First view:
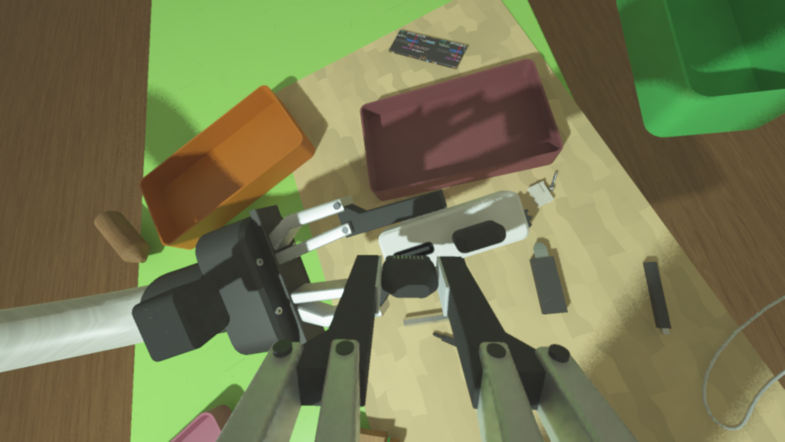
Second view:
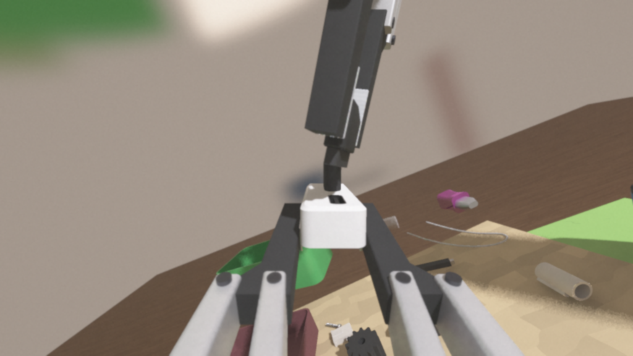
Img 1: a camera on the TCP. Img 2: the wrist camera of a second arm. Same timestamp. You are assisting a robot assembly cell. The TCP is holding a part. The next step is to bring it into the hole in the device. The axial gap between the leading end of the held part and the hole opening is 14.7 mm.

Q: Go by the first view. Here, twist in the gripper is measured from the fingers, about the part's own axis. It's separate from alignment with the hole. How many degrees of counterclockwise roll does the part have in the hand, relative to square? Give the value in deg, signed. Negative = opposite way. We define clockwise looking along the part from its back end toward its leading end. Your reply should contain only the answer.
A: 0
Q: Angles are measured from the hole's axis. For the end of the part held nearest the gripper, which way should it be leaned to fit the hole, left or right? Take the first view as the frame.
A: left
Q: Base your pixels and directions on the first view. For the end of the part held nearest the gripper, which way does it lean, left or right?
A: right
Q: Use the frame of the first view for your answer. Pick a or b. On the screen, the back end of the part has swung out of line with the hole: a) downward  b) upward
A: a
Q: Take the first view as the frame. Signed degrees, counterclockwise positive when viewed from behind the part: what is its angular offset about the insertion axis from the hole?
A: -20
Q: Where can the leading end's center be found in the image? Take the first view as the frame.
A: (407, 260)
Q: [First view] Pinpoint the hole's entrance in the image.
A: (413, 253)
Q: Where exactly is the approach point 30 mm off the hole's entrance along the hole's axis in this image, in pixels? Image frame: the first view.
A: (411, 269)
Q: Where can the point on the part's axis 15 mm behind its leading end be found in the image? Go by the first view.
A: (409, 276)
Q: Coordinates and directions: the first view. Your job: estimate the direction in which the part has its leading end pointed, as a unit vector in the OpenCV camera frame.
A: [0.01, -0.32, 0.95]
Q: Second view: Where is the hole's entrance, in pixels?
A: (336, 199)
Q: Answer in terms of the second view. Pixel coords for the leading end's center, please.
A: (336, 166)
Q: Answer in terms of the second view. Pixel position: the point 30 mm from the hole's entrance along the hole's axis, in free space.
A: (337, 130)
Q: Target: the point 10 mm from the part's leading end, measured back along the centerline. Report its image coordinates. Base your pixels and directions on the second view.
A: (341, 142)
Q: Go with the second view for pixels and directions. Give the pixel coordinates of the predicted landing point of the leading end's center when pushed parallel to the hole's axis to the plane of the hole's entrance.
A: (335, 200)
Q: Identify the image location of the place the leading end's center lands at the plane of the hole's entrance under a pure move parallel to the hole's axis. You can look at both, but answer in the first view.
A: (408, 253)
